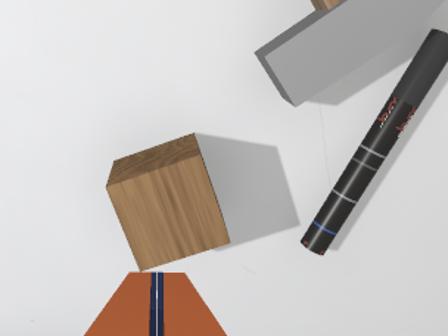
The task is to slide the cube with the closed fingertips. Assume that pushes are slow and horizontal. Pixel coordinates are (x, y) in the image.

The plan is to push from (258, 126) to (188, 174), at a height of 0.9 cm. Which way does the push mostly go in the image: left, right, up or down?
left

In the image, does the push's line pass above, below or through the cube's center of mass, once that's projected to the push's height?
Through it

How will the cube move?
It slides along with almost no turn.
